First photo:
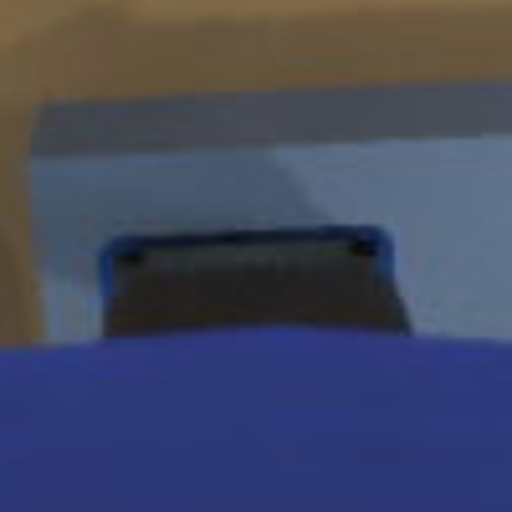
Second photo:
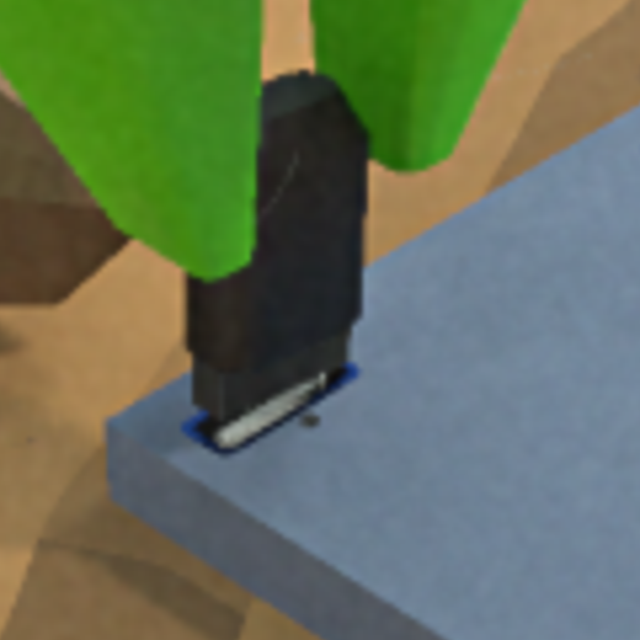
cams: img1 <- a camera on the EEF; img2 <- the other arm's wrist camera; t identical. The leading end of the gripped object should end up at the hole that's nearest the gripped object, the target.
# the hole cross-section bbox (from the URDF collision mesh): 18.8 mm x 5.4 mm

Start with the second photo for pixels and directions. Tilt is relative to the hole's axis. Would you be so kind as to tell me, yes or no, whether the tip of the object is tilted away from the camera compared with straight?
No
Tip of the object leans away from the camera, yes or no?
No
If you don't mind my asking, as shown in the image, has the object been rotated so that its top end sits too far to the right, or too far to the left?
Its top end sits 3° too far to the right.
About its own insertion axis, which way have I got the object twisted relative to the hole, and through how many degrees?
Clockwise, through 3 degrees.
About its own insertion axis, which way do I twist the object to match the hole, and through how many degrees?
Counterclockwise, through 3 degrees.
